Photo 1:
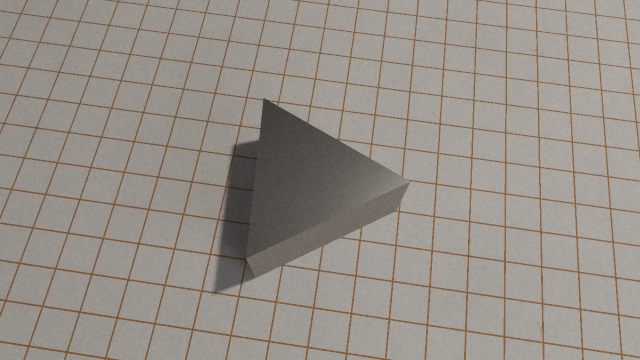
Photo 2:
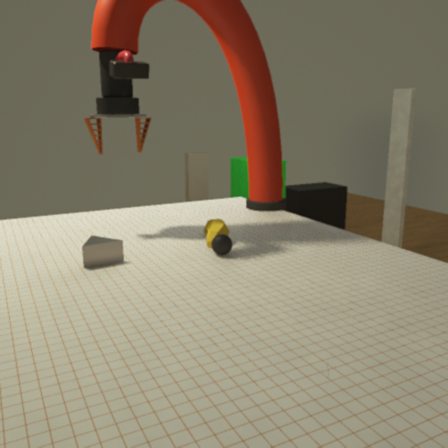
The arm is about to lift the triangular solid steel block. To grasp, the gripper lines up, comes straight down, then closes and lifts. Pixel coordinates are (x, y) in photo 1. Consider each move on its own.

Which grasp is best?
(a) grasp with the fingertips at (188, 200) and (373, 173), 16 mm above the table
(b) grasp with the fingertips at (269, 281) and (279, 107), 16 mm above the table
(b)

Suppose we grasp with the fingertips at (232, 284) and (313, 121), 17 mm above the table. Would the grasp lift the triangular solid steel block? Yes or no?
Yes
